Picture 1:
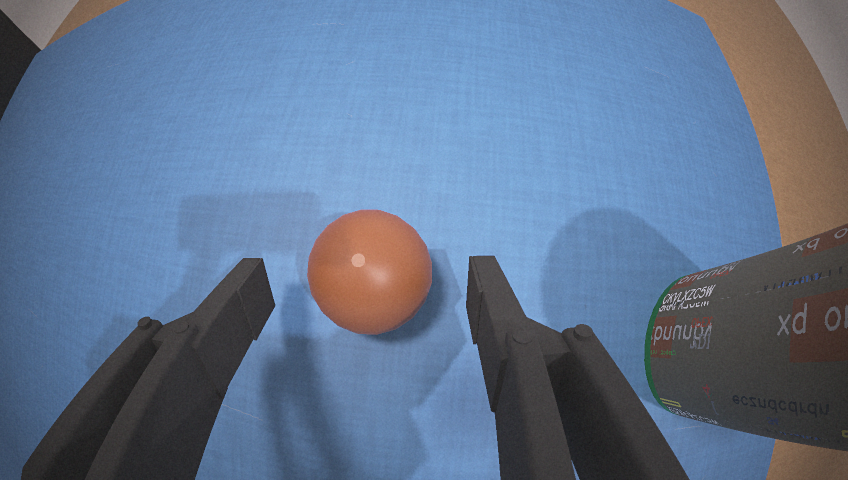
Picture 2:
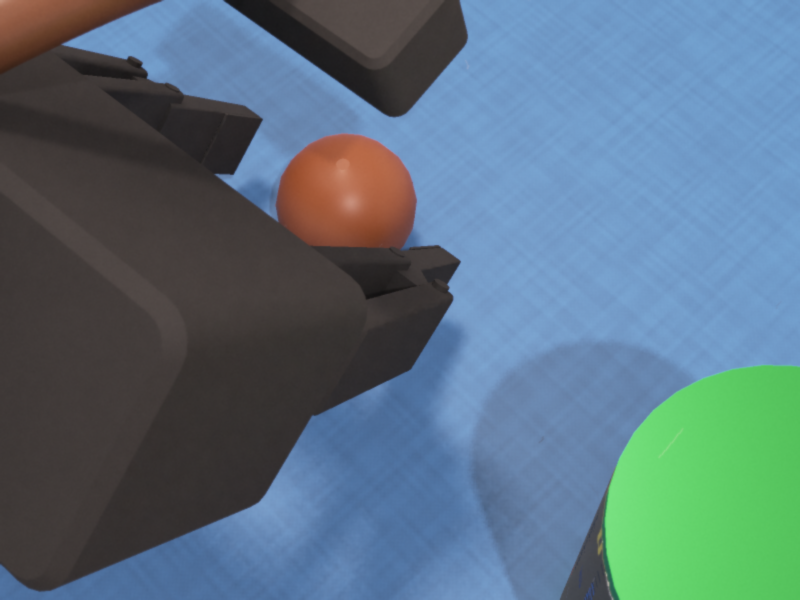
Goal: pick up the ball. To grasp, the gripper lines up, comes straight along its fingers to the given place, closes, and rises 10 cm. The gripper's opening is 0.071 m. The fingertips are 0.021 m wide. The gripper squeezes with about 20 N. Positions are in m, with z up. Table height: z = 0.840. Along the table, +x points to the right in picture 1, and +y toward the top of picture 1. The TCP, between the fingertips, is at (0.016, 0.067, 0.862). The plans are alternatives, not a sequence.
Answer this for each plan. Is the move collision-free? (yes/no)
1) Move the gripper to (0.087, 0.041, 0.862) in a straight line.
no
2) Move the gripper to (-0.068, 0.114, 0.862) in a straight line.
no
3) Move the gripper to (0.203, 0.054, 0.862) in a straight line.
no
